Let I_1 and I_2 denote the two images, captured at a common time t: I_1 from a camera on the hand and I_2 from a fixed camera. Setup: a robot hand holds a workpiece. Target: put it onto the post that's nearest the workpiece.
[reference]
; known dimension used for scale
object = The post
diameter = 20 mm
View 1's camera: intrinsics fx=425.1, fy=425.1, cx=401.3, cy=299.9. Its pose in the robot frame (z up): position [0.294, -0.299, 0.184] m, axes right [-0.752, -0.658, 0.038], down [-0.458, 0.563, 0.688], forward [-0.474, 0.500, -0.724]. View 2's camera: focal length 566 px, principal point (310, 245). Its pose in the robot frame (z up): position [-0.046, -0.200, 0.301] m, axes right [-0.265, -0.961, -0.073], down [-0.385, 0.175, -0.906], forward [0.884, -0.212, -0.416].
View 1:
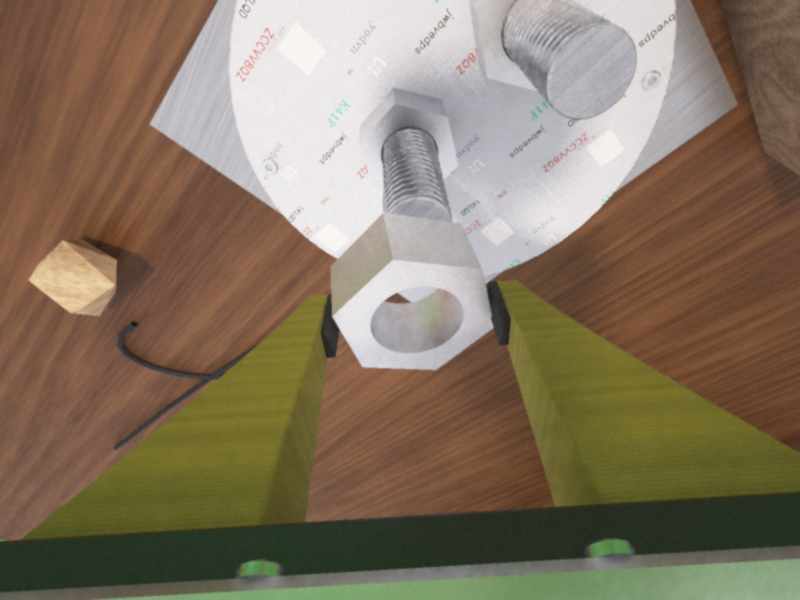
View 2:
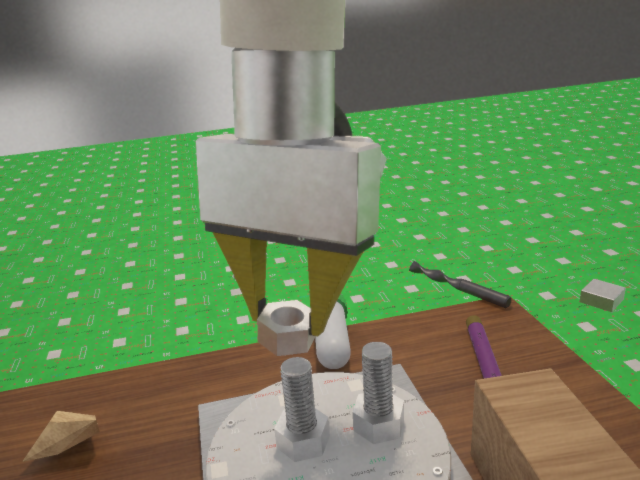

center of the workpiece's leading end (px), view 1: (405, 273)
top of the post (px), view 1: (418, 228)
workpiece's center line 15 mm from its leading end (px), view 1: (415, 315)
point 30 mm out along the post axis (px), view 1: (426, 302)
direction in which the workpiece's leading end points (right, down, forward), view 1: [-0.15, -0.68, 0.72]
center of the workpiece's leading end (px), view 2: (287, 338)
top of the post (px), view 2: (295, 365)
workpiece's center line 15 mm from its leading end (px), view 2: (287, 318)
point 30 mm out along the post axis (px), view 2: (291, 325)
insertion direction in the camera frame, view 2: [0.07, 0.91, 0.42]
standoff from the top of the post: 19.2 mm
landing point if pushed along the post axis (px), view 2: (290, 363)
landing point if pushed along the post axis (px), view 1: (402, 229)
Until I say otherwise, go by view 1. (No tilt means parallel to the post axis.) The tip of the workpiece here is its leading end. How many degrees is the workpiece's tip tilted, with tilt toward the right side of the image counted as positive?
-6°
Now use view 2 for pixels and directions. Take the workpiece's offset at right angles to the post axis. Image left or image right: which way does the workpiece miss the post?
Image left
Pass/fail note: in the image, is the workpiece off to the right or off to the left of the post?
Off to the left
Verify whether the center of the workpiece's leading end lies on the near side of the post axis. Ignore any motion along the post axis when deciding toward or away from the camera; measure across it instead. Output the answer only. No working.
no
